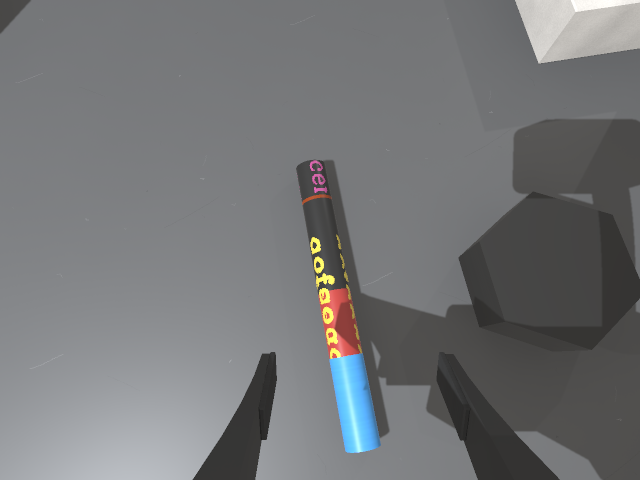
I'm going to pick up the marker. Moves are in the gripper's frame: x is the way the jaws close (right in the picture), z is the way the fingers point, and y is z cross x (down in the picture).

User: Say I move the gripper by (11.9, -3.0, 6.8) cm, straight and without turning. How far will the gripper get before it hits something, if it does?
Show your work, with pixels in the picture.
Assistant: Path of the gripper's tip: (356, 365) to (603, 223)
Height above the table: 6.7 cm to 2.8 cm
After 11.8 cm, a finger hits the hexagonal block at (507, 251).
Answer: About 11.8 cm
